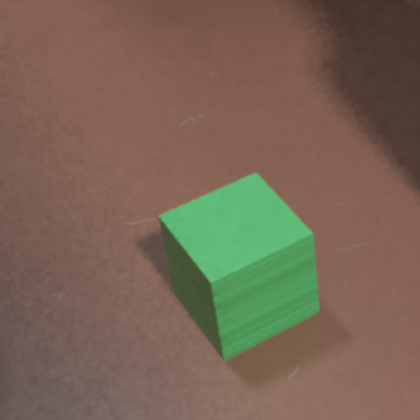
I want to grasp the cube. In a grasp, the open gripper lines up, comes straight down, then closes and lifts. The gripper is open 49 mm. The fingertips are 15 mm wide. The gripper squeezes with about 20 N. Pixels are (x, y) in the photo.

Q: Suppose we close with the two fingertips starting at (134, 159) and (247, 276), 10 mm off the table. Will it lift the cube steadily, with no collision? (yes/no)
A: no
